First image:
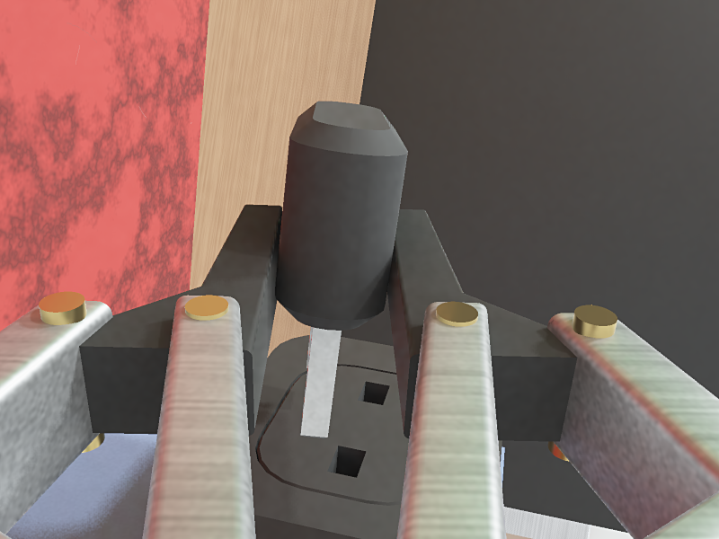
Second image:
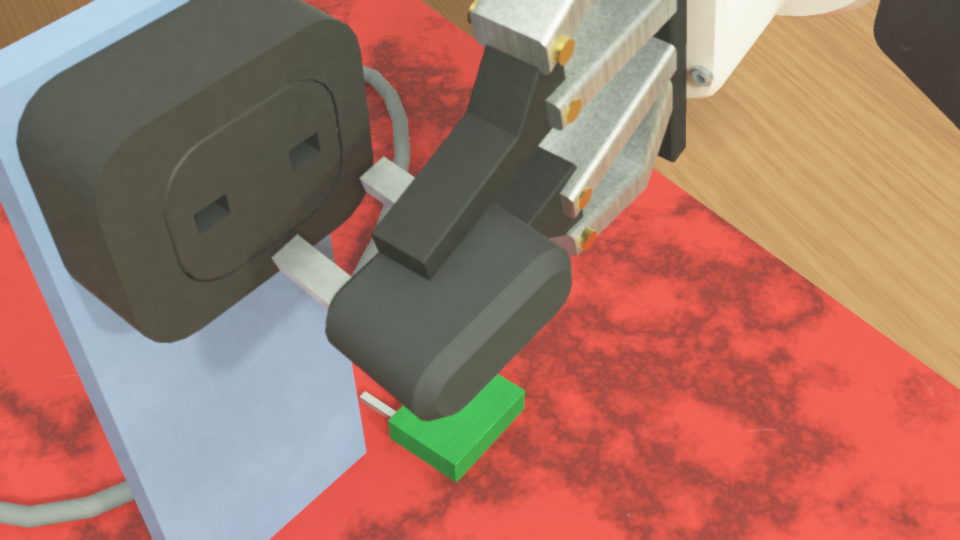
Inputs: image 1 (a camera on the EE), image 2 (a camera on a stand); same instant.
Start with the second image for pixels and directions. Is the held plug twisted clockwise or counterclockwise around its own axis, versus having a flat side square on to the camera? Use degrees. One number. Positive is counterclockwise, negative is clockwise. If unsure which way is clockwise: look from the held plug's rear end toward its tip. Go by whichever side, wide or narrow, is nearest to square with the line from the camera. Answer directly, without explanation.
-16

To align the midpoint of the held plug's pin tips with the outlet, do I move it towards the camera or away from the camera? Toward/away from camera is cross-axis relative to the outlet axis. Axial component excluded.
towards

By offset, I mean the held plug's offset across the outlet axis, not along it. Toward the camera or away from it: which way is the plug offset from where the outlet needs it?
Away

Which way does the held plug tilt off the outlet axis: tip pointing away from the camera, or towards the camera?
away

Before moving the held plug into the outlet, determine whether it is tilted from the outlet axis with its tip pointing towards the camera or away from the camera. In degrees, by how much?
4° away

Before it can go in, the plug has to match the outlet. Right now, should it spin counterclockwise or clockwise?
clockwise

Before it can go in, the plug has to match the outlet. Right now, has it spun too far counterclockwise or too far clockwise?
counterclockwise
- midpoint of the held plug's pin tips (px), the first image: [316, 393]
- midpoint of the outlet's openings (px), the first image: [361, 424]
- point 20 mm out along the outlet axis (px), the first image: [371, 325]
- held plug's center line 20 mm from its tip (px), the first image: [329, 280]
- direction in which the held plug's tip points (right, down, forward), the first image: [-0.13, 0.94, 0.31]
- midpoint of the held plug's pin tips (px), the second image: [330, 211]
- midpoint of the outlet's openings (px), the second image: [259, 182]
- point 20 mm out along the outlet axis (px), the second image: [336, 232]
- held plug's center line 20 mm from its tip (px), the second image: [401, 264]
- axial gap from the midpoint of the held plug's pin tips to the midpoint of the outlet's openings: 9.5 mm
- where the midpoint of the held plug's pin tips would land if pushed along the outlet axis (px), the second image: [295, 188]
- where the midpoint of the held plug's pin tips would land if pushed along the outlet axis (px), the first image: [313, 440]
